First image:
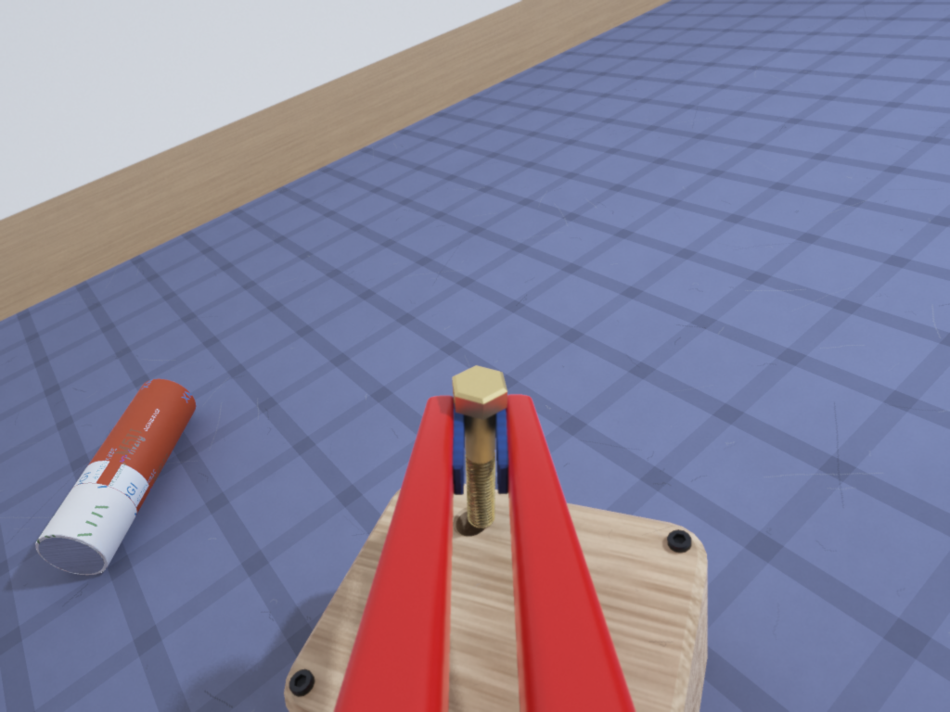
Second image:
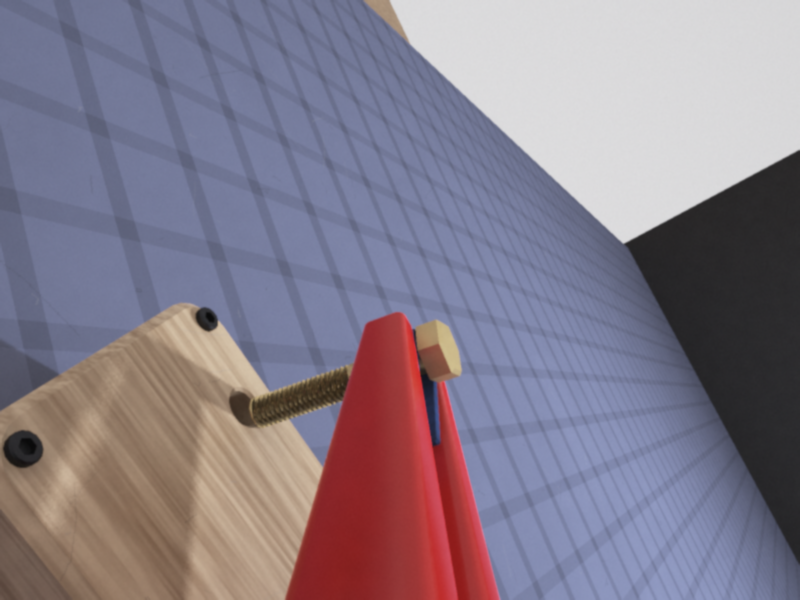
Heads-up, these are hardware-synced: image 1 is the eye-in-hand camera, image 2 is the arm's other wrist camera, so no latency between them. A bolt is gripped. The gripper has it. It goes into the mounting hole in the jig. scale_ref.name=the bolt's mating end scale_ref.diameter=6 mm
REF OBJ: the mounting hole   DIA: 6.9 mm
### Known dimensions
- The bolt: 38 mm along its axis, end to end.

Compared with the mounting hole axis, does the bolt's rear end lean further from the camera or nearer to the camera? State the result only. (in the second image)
Further

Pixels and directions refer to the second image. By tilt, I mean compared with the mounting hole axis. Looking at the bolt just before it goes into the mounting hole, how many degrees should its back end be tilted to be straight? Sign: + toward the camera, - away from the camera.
+7°

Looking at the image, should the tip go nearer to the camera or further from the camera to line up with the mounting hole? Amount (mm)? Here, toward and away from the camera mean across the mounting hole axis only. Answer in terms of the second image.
Nearer, 1.4 mm

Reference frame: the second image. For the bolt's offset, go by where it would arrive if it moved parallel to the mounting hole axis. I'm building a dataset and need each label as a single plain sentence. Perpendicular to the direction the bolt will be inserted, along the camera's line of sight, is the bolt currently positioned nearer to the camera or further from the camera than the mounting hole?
It is positioned further from the camera.

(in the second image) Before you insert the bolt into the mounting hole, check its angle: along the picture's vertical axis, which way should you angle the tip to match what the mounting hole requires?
Down

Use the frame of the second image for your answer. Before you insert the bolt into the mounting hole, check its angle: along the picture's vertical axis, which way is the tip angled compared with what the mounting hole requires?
Up
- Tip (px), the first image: [481, 517]
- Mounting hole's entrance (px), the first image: [470, 521]
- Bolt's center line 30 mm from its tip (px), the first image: [479, 415]
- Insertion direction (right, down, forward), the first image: [0.22, 0.77, 0.61]
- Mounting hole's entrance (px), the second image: [245, 407]
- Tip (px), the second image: [257, 413]
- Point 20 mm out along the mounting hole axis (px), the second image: [330, 359]
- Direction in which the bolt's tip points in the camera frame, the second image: [-0.91, 0.33, 0.25]
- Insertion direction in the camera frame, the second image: [-0.81, 0.46, 0.37]
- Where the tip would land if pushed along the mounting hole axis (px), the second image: [254, 414]
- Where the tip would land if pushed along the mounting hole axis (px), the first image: [481, 519]
